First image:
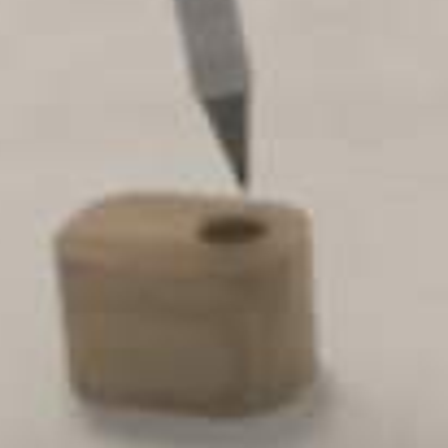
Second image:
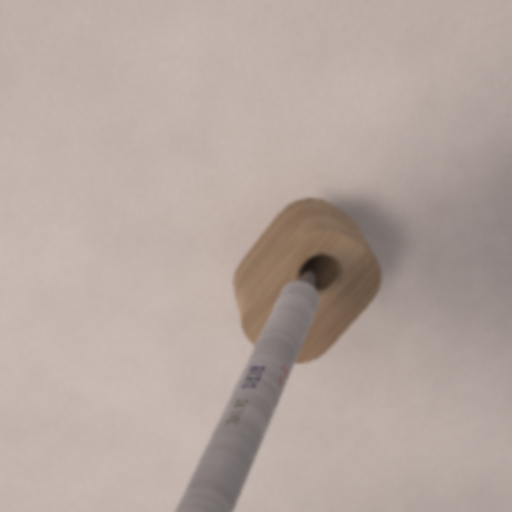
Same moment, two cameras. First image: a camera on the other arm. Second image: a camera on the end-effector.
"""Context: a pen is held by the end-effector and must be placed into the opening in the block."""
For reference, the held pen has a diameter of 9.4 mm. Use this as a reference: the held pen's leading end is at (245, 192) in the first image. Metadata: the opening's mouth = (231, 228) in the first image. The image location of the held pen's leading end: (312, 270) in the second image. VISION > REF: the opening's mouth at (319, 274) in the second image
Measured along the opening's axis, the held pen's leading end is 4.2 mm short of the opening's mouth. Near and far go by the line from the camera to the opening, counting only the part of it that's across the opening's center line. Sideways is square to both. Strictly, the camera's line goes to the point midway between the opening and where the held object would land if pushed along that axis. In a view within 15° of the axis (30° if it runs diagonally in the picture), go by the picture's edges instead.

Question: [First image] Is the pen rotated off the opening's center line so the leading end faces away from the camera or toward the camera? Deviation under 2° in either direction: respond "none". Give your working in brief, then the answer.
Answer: If it were straight, the pen would be seen about 67° from end-on
It's seen about 87° from end-on
Its rear end leans 87 - 67 = 20° away from the camera, so its leading end points toward the camera
Final answer: toward

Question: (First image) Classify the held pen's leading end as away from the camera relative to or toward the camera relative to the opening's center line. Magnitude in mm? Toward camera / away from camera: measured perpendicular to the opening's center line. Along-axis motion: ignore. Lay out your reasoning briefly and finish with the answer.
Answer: The first image: leading end at (245, 192), opening at (231, 228)
The second image: leading end at (312, 270), opening at (319, 274)
Let g be the gap along the axis, d the offset away from the first image's camera, and s the offset to the right in the first image
s ≈ 2.5 mm
In the first image it looks 5.2 mm out along the axis: 0.91 g + 0.4 d = 5.2
In the second image it looks -1.1 mm across the axis (right is positive): -0.78 d + 0.62 s = -1.1
Solving: g = 4.2 mm, d = 3.4 mm
Final answer: 3.4 mm away

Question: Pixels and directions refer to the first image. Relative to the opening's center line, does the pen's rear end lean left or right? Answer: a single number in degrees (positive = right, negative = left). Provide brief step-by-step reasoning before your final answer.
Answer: Leading end at (245, 192)
20 mm back along its center line: (217, 61)
If it were straight, that would be at (237, 66)
The difference has a component of 19.3 px left
At about 6.8 px/mm, that's 19.3 / 6.8 = 2.8 mm
Its rear end leans asin(2.8 / 20) = 8° that way, so its leading end points right
Final answer: -8
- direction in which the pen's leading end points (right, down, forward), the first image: [0.20, 0.97, 0.16]
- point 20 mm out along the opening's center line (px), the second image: (334, 310)
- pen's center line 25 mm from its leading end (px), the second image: (290, 320)
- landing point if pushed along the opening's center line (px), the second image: (309, 263)
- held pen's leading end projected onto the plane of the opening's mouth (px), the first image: (247, 217)
